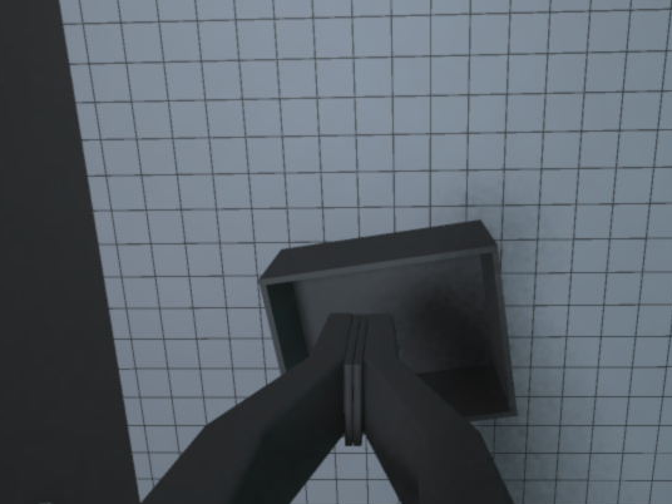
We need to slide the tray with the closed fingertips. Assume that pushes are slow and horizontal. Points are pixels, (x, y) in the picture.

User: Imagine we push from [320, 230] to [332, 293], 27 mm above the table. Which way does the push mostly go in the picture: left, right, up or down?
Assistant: down

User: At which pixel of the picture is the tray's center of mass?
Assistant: [392, 321]

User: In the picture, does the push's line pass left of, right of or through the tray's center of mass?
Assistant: Left of it

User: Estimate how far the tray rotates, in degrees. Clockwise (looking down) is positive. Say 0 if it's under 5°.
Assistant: -14
